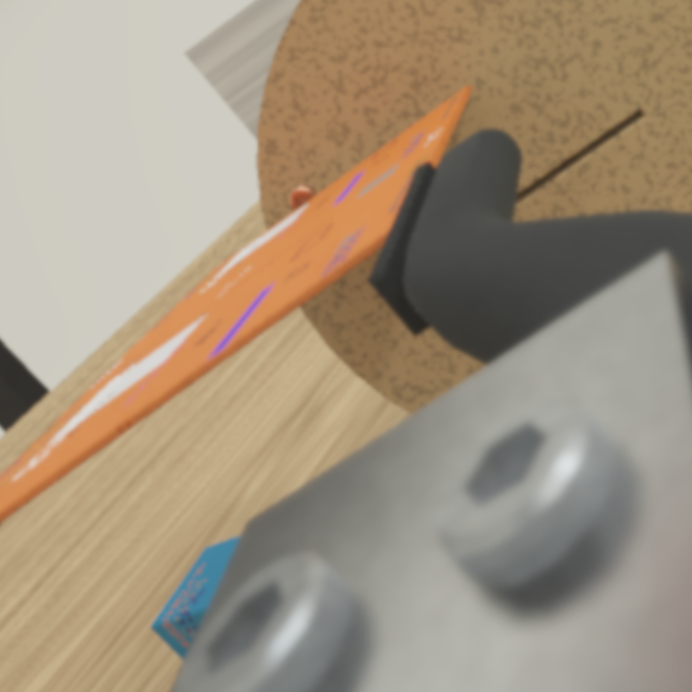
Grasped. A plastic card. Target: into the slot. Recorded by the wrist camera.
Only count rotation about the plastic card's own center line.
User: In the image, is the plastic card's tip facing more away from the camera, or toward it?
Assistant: Away

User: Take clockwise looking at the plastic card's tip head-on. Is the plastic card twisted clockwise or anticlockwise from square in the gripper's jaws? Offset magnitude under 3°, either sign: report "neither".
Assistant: neither
